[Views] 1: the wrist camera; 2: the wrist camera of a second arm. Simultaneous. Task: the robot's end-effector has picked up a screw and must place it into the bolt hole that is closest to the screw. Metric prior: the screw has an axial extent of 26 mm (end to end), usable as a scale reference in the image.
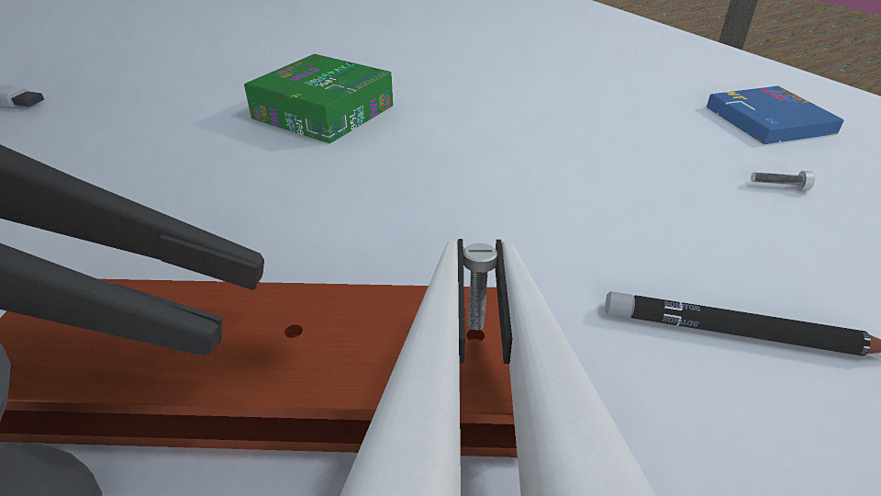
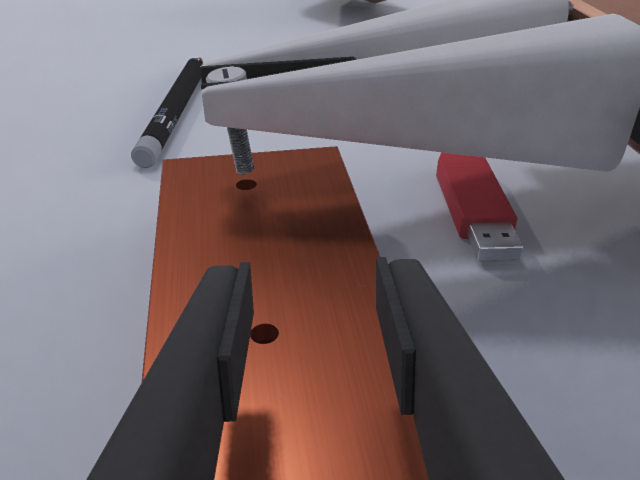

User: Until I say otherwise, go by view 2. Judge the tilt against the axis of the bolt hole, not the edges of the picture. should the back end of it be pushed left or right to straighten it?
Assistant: right
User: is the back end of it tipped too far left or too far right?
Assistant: left
